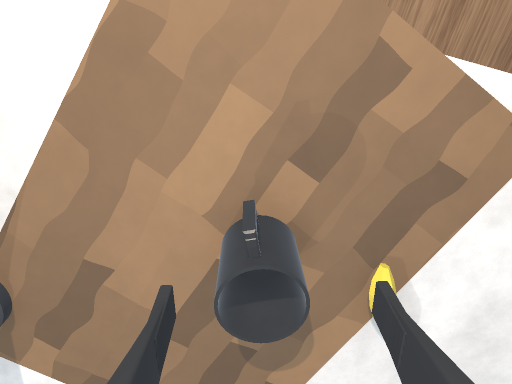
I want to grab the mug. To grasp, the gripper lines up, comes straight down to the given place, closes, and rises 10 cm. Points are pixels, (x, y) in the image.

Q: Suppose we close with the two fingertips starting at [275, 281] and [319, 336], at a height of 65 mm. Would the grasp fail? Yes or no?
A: No
